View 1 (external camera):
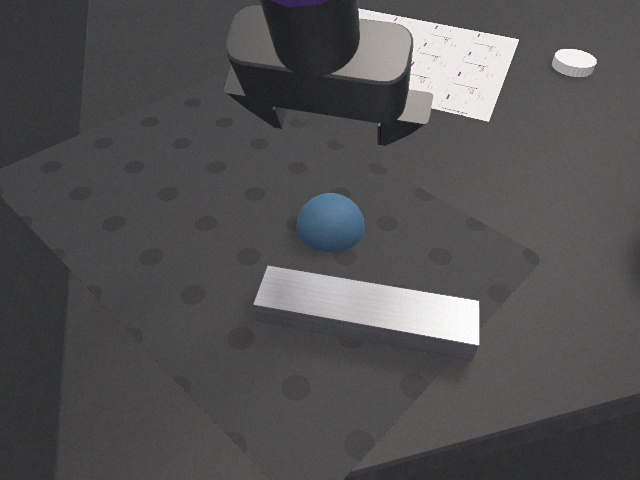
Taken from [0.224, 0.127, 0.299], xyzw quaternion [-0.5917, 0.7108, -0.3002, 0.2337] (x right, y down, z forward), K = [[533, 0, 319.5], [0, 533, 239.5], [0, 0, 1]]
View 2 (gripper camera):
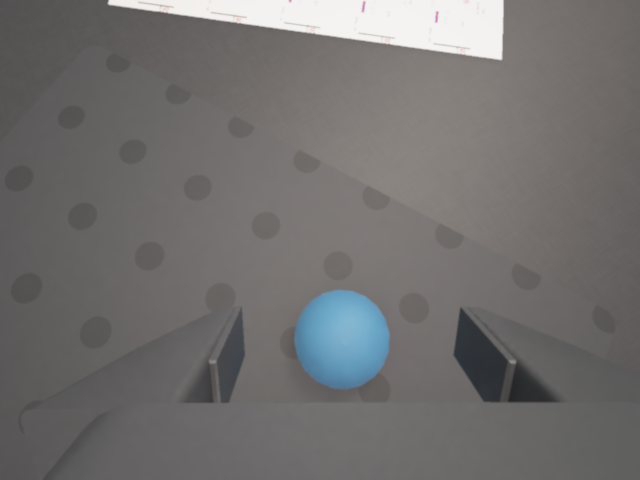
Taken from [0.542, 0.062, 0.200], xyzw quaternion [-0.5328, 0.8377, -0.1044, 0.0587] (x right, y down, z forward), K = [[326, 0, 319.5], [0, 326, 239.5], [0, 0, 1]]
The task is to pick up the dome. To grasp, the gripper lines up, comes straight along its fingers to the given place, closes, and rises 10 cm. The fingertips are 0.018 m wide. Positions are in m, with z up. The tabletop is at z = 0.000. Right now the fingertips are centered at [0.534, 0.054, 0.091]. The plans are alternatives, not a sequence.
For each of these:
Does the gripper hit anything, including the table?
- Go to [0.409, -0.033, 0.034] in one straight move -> No
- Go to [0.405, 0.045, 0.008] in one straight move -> Yes
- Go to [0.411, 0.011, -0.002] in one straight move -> Yes
